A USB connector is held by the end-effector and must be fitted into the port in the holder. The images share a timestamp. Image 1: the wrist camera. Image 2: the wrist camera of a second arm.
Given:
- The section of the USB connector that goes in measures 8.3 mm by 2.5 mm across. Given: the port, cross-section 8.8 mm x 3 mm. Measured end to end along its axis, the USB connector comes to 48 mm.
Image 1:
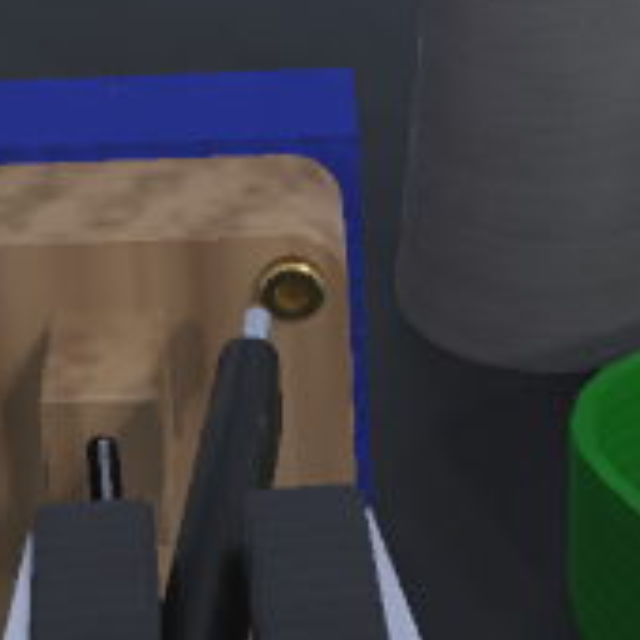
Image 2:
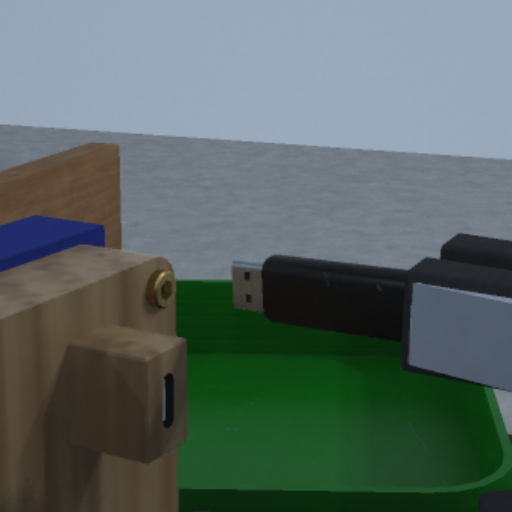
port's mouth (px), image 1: (104, 475)
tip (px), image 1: (259, 347)
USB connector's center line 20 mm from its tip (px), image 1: (235, 473)
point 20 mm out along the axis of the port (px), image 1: (89, 620)
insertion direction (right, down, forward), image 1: [0.04, -0.35, 0.94]
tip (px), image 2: (236, 283)
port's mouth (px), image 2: (168, 400)
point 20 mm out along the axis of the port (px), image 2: (282, 426)
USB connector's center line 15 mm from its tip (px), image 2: (313, 293)
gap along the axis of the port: 3 mm
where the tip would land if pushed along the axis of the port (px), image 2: (220, 280)
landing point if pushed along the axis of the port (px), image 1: (259, 329)
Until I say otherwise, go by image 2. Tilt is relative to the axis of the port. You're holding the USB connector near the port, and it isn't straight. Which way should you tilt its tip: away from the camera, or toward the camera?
toward
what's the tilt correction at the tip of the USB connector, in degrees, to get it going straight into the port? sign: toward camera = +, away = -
+7°
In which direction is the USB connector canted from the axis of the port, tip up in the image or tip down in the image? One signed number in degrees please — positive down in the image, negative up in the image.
1
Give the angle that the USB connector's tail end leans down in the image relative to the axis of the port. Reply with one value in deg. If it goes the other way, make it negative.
-1
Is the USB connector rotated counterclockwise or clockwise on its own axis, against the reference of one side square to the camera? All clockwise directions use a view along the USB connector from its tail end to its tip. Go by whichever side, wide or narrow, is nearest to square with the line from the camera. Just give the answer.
counterclockwise
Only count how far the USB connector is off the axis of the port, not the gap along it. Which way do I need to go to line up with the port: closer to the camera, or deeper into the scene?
Closer to the camera.
